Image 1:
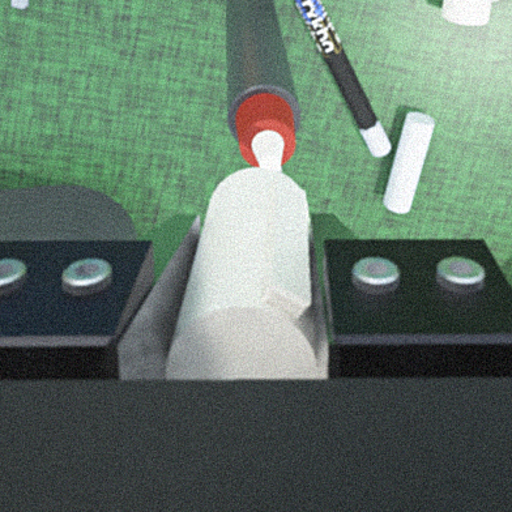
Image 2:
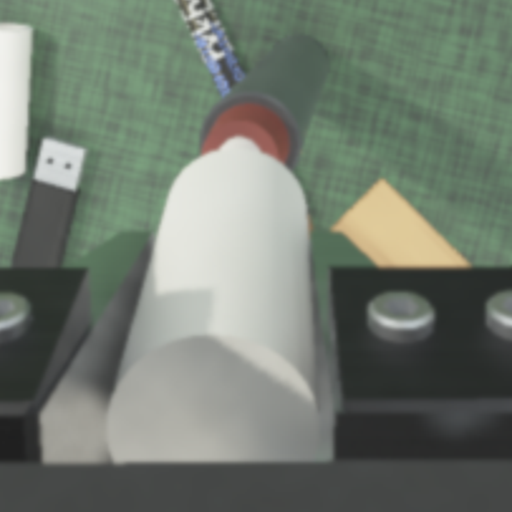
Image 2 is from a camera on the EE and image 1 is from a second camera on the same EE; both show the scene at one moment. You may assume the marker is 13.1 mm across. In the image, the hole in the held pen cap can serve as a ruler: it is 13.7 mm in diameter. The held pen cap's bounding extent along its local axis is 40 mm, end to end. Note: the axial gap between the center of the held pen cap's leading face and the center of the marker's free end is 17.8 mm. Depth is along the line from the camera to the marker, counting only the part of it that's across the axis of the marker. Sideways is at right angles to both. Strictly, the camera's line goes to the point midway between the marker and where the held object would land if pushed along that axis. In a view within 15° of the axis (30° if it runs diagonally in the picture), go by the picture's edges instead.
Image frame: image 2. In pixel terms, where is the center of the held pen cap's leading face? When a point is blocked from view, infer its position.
(236, 213)
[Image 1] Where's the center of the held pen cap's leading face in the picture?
(258, 213)
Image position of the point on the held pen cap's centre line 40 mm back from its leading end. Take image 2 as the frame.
(213, 429)
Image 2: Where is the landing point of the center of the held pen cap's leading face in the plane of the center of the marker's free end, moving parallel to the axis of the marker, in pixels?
(254, 178)
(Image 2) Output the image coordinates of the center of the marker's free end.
(232, 171)
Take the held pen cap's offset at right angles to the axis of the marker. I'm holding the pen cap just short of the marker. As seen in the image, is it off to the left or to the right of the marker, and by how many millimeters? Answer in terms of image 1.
To the left, 3 mm
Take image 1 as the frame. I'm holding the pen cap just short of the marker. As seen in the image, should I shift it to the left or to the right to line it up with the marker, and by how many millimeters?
To the right, 3 mm
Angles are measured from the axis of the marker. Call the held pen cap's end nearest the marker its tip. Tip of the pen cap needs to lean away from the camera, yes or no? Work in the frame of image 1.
No
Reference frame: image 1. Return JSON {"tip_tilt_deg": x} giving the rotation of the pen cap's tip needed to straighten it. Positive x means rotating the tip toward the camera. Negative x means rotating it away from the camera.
{"tip_tilt_deg": 9.6}
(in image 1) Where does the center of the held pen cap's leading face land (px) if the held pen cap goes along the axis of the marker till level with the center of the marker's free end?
(253, 160)
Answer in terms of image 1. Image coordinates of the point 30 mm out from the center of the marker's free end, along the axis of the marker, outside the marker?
(282, 263)
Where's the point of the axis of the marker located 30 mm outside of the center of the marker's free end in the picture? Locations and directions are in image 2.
(192, 235)
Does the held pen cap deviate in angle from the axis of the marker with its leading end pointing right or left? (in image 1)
Right
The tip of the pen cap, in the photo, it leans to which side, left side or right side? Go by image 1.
right
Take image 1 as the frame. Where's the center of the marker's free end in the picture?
(270, 163)
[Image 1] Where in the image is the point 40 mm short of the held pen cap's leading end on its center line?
(241, 373)
